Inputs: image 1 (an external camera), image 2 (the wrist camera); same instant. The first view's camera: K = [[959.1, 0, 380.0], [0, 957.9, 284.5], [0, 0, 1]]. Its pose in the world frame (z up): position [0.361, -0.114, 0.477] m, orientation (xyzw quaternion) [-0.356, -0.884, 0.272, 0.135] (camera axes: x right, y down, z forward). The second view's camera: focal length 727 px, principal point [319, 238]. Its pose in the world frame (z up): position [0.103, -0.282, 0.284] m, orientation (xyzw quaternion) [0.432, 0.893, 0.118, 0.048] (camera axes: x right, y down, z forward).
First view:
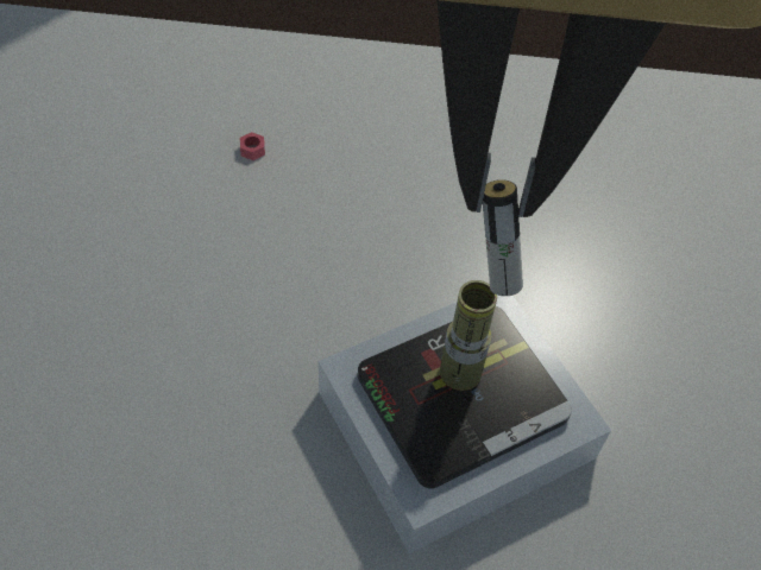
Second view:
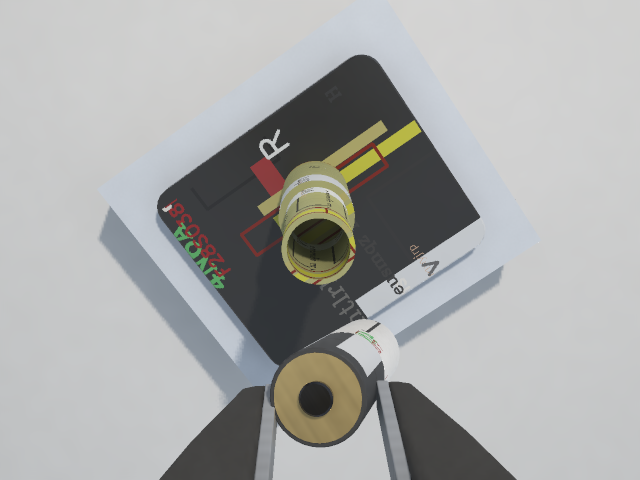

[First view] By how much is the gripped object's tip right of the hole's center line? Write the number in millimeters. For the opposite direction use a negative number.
11.4
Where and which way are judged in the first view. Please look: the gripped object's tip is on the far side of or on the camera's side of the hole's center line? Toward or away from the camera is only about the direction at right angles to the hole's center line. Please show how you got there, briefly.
The first view: leading end at [506, 286], hole at [478, 295]
The second view: leading end at [365, 353], hole at [318, 249]
Let g be the gap along the axis, d the offset away from the first view's camera, and s the offset to the right in the first view
s ≈ 11.4 mm
In the first view it looks 6.5 mm out along the axis: 0.58 g + 0.81 d - 0.02 s = 6.5
In the second view it looks 22.3 mm out along the axis: 0.27 g - 0.94 d + 0.19 s = 22.3
Solving: g = 29.6 mm, d = -12.9 mm
Answer: Camera's side
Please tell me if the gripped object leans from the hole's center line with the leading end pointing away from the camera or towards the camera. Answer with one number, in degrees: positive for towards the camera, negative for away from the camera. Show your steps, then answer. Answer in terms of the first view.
Leading end at [506, 286]
50 mm back along its center line: [499, 188]
If it were straight, that would be at [526, 212]
The difference has a component of 22.9 px away from the camera
At about 1.91 px/mm, that's 22.9 / 1.91 = 12.0 mm
Its back end leans asin(12.0 / 50) = 14° that way, so its leading end points towards the camera
Answer: 14
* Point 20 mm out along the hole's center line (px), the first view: [483, 270]
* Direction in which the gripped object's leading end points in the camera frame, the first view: [0.14, 0.79, 0.60]
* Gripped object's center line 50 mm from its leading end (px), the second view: [317, 397]
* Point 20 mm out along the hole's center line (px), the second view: [320, 273]
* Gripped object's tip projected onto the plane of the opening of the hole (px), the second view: [356, 304]
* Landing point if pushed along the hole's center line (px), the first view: [496, 324]
